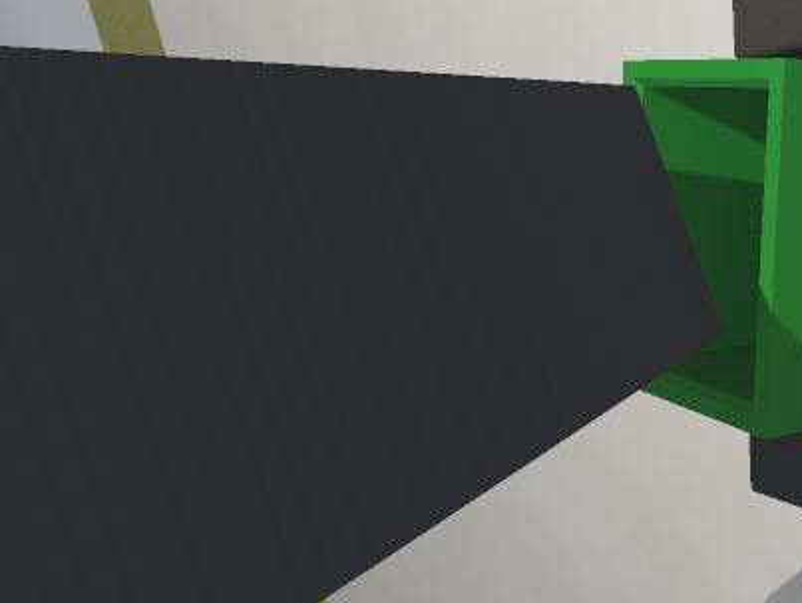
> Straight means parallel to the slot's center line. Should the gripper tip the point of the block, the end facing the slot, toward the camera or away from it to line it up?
Toward the camera

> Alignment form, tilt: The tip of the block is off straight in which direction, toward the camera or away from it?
The tip is off straight by 33° away from the camera.

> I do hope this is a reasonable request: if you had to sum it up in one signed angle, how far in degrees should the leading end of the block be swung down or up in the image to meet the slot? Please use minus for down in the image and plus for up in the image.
-5°

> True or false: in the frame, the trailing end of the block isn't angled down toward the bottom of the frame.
False

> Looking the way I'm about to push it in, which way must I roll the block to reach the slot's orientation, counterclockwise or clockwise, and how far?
Clockwise, 23°.

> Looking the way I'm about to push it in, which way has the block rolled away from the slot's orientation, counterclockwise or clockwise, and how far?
Counterclockwise, 23°.
